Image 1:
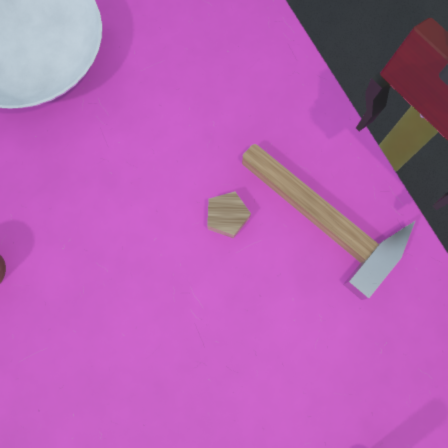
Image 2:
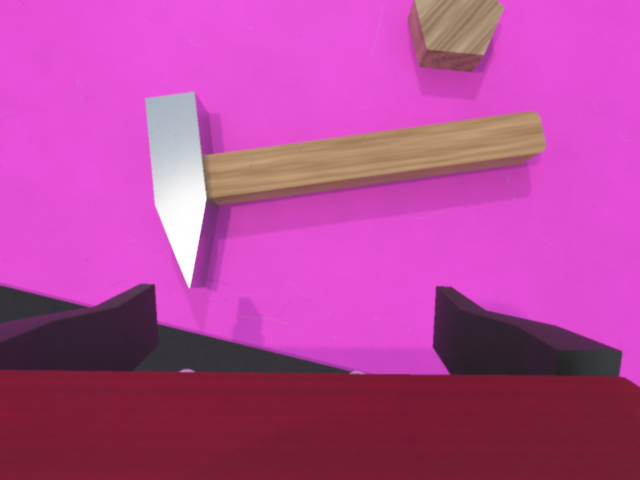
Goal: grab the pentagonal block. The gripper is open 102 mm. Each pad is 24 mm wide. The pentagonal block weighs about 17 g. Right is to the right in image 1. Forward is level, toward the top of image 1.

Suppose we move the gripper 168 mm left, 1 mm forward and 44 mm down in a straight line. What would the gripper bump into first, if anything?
Nothing
